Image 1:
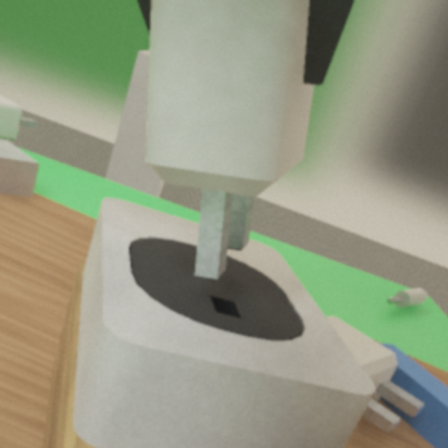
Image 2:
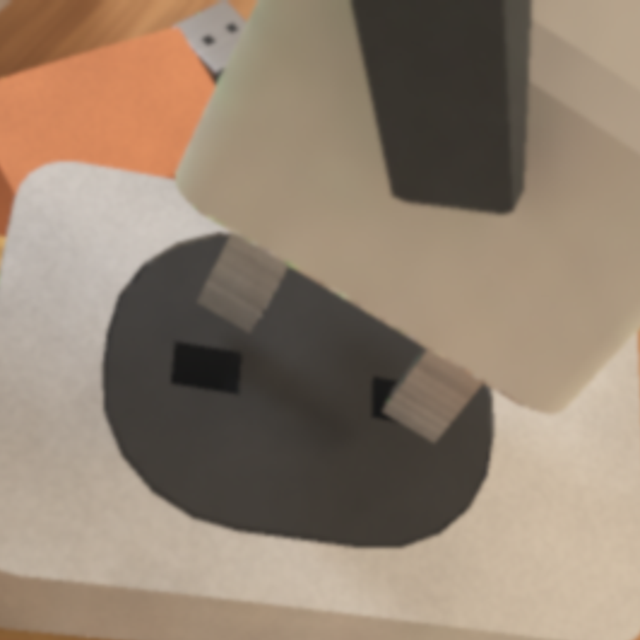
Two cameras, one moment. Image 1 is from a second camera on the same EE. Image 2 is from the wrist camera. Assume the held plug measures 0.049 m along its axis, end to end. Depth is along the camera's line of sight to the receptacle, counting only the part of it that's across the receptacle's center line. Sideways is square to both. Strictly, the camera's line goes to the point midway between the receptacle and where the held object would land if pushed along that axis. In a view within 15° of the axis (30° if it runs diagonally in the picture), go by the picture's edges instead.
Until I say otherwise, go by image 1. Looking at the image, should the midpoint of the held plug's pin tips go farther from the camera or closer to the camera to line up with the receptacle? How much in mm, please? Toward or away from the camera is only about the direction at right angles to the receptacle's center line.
0.2 mm farther
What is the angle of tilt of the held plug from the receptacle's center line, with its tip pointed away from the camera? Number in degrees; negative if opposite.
0
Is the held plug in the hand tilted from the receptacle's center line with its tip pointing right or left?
Right
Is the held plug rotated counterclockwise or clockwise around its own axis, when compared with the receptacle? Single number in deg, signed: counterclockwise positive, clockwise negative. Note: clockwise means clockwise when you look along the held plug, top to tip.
-24
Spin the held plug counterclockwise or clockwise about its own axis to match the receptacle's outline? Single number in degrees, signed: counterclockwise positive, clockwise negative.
+24
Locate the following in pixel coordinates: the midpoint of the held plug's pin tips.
x=224, y=259
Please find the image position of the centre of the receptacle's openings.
x=215, y=283
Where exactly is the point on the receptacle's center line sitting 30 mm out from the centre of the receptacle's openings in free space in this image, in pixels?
x=270, y=133
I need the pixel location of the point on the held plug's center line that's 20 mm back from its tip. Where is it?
x=235, y=153
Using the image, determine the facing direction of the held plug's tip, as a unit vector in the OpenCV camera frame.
[-0.11, 0.90, 0.42]
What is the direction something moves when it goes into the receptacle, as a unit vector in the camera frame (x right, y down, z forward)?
[-0.35, 0.84, 0.41]
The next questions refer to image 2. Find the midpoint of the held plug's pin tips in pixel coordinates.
x=321, y=363
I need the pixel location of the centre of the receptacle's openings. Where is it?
x=307, y=384
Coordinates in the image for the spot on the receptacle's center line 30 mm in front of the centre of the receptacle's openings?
x=415, y=243
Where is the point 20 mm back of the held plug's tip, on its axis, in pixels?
x=406, y=232
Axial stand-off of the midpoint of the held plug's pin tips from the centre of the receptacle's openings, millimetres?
5.2 mm
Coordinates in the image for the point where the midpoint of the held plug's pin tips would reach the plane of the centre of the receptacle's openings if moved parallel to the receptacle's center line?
x=305, y=384
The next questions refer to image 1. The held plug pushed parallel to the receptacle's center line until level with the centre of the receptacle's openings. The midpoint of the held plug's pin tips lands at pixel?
x=215, y=283
